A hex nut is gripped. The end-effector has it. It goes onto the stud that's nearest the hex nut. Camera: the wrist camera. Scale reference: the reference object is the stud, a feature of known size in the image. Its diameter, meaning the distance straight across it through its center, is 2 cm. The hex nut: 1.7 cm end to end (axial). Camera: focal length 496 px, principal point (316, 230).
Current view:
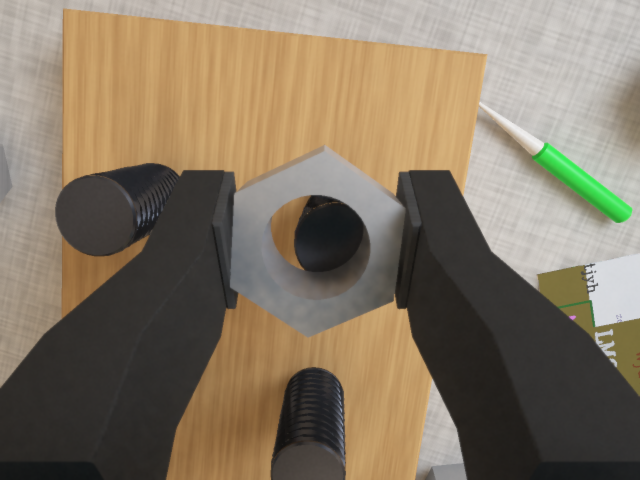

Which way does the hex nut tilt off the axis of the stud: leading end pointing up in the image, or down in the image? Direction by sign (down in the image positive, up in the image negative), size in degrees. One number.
-2
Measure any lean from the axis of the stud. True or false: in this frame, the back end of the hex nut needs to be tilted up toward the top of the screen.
True
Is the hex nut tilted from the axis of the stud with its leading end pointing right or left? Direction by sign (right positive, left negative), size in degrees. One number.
-1
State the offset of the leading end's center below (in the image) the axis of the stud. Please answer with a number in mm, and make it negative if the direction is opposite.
-4.3
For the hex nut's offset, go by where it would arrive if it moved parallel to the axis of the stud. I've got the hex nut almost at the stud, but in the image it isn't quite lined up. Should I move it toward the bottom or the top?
bottom
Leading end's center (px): (317, 228)
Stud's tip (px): (335, 244)
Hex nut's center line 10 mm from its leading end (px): (316, 239)
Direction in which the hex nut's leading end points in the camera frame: [0.02, -0.24, 0.97]
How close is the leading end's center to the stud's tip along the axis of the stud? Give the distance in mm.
Unclear from nearly end-on: probably 0 to 6 mm. A side view would help.
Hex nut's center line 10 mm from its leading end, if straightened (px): (315, 237)
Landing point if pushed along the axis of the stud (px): (317, 226)
